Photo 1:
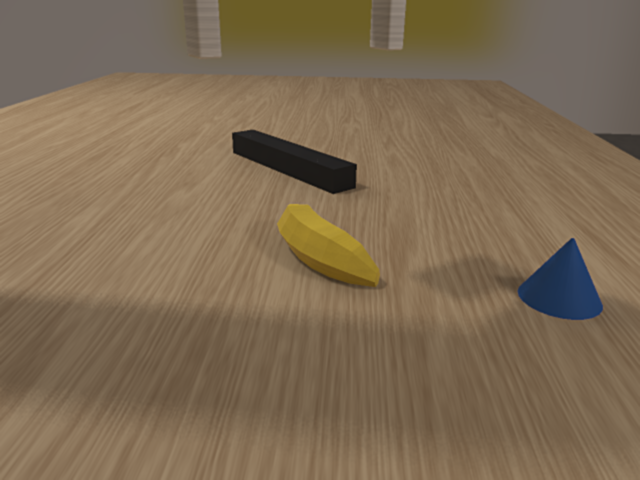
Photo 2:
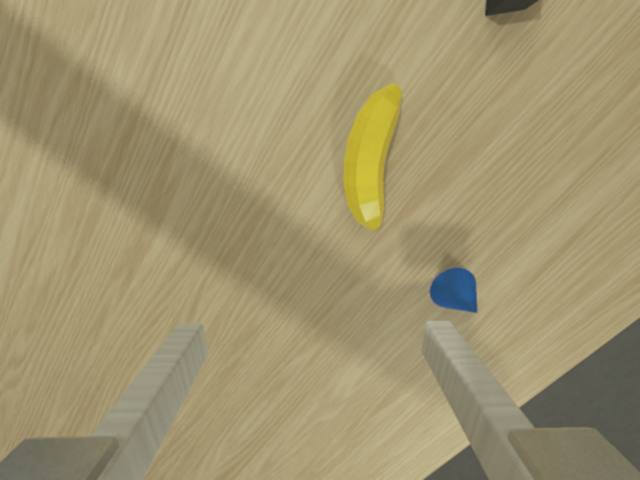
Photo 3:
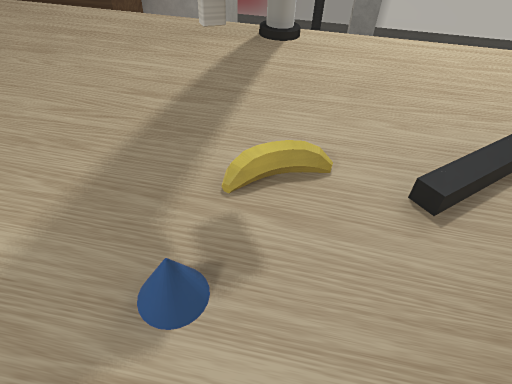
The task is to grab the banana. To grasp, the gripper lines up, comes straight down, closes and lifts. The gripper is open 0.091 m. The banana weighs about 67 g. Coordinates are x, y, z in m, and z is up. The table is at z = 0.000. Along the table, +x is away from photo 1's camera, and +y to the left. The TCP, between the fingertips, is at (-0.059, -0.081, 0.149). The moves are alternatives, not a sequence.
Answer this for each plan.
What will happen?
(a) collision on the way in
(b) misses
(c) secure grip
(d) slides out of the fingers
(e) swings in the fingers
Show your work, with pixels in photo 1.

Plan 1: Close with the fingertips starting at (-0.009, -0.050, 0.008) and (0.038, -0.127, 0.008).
Open fingertips: (260, 263) and (367, 236)
Their height above the table: 0.008 m
Way in: clear.
The fingers overlap it by 0.022 m from their tips.
Width at the pads: 0.034 m
Once gripped, the pads press on it head-on.
Weight: about 67 g
Center of mass: (315, 238), 0.005 m horizontally from the middle of where it's gripped
The pads can hold that.
Answer: c

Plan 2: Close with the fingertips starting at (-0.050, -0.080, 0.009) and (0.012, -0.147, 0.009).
Open fingertips: (303, 291) and (397, 249)
Their height above the table: 0.009 m
Way in: clear.
The fingers overlap it by 0.018 m from their tips.
Width at the pads: 0.029 m
Once gripped, the pads press on it about 10° from head-on.
Weight: about 67 g
Center of mass: (315, 238), 0.046 m horizontally from the middle of where it's gripped
The pads can hold that.
Answer: c

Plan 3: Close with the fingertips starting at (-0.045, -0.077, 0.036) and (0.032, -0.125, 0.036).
Open fingertips: (298, 249) and (367, 204)
Their height above the table: 0.036 m
Way in: clear.
Between the pads: nothing. They close 0.006 m short of it.
Answer: b

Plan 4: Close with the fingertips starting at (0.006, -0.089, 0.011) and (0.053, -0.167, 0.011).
Open fingertips: (317, 250) and (416, 225)
Their height above the table: 0.011 m
Way in: a finger hits the banana at (310, 222).
Answer: a

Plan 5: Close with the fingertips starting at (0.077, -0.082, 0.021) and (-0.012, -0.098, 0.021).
Open fingertips: (309, 201) and (331, 248)
Their height above the table: 0.021 m
Way in: a finger hits the banana at (328, 238).
Answer: a

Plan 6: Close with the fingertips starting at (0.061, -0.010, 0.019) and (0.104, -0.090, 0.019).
Open fingertips: (218, 210) and (319, 193)
Their height above the table: 0.019 m
Way in: clear.
Between the pads: nothing. They close 0.012 m to the side of it.
Answer: b
